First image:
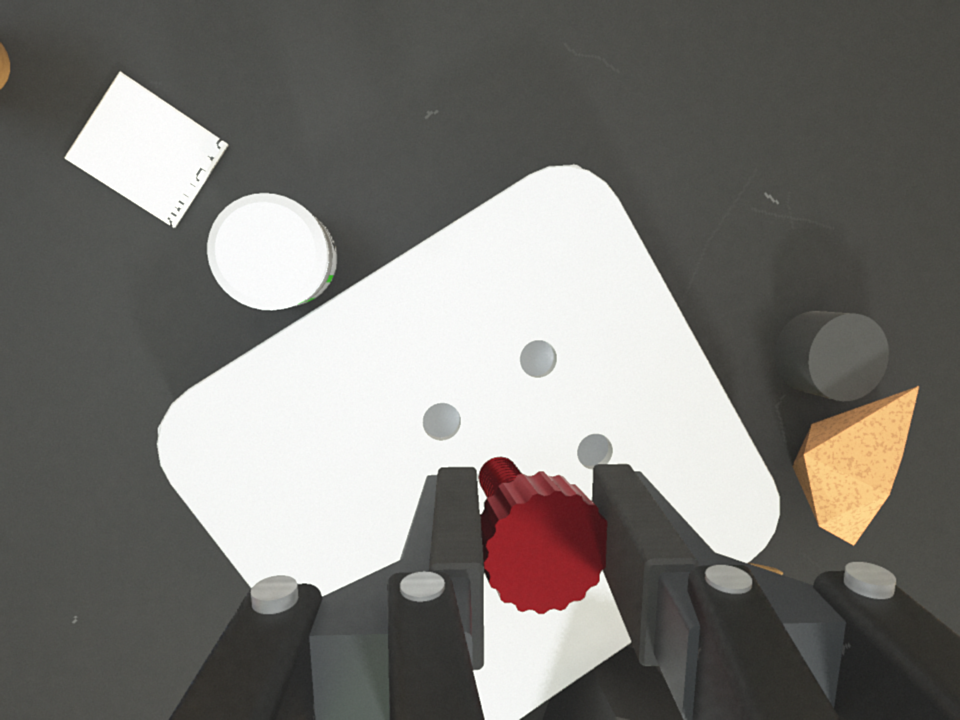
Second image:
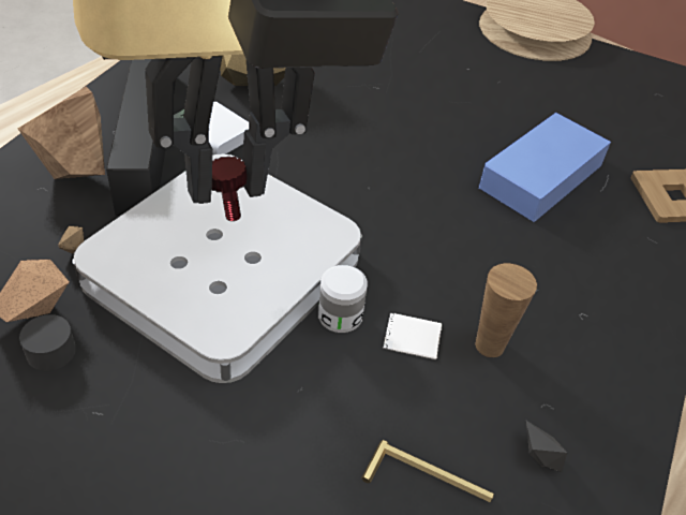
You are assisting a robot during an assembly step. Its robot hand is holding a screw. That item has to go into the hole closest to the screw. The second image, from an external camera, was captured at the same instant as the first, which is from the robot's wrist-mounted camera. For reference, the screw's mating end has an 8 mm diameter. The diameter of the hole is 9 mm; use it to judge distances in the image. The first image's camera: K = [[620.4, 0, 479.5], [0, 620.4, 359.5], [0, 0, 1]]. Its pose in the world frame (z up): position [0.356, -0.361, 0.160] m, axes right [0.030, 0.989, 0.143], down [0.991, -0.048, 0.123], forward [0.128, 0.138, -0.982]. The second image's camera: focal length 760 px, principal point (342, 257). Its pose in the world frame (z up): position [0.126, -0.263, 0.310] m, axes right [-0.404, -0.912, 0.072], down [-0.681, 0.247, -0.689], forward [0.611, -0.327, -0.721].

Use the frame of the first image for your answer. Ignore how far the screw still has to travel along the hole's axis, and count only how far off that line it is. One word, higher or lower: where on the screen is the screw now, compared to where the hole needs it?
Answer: lower

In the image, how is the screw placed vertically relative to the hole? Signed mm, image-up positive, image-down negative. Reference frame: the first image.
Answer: -4.4 mm

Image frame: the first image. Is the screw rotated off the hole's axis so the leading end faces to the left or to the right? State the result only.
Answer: Left

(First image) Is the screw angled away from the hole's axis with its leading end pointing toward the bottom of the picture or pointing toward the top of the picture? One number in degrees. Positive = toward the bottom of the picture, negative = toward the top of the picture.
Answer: -4

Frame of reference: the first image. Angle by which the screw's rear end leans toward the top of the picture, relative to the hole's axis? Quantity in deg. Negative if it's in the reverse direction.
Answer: -4

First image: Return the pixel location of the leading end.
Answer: (497, 475)

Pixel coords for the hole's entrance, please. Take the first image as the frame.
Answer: (441, 421)

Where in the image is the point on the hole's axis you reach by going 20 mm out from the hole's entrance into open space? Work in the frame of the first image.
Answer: (450, 443)

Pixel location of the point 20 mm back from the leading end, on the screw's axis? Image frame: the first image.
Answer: (528, 522)

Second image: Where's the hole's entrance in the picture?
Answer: (252, 257)

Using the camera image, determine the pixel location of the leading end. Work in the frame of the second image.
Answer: (233, 216)

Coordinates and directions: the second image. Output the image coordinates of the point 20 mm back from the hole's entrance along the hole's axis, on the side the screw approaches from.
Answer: (252, 230)

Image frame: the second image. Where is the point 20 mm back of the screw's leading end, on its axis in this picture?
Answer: (228, 185)

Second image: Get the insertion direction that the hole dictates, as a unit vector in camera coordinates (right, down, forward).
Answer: [-0.07, 0.69, 0.72]

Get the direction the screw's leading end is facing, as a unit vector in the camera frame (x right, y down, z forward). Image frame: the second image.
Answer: [0.03, 0.72, 0.69]

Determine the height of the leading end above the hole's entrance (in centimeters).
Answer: 2.78 cm

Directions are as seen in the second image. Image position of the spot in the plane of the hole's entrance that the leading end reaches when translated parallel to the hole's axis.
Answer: (235, 255)

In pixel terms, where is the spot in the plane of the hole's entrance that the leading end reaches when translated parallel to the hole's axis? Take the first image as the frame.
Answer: (477, 438)
